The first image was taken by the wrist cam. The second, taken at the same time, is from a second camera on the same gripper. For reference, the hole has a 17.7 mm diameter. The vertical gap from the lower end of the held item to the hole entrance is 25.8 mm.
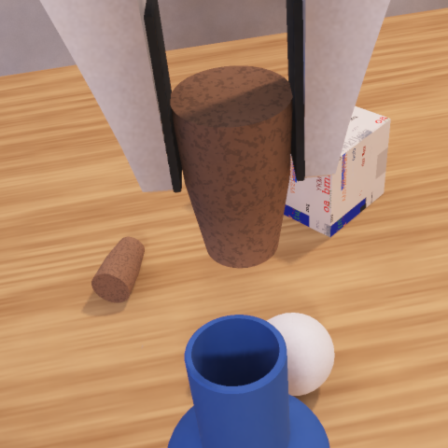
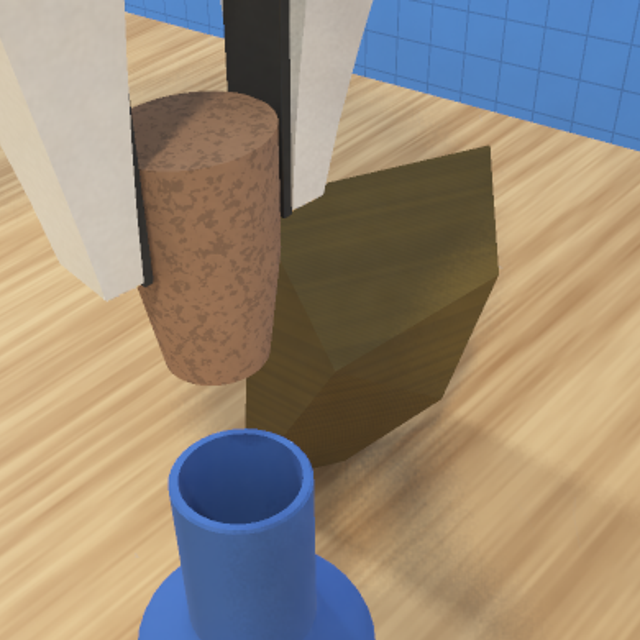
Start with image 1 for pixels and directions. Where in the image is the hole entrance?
(235, 350)
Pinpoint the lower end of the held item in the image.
(242, 243)
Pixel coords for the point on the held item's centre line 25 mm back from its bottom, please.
(232, 117)
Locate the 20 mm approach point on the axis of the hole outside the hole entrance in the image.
(226, 278)
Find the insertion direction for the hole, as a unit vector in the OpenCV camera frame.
[0.08, 0.72, 0.69]
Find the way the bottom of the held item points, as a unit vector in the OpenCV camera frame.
[0.07, 0.71, 0.70]
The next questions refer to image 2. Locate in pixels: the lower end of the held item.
(217, 351)
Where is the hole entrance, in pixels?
(240, 476)
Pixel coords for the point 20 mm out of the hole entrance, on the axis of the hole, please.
(229, 367)
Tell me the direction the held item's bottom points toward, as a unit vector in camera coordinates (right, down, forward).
[0.12, 0.76, 0.64]
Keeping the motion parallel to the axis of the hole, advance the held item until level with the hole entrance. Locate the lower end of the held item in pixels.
(232, 498)
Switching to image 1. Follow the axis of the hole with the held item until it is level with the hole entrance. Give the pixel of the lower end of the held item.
(251, 340)
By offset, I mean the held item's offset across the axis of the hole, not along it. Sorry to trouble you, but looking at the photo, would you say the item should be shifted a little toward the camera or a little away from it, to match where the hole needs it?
toward
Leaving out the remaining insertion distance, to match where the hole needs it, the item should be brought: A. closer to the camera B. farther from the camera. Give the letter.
A
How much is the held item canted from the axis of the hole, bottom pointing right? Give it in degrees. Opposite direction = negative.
-1
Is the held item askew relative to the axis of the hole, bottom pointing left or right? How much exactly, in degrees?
left, 1°
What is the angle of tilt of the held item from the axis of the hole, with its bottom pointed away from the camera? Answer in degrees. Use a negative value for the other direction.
1
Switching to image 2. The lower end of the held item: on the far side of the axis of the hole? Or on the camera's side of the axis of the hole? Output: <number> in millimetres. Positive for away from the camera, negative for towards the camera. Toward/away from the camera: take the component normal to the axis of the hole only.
-3.9
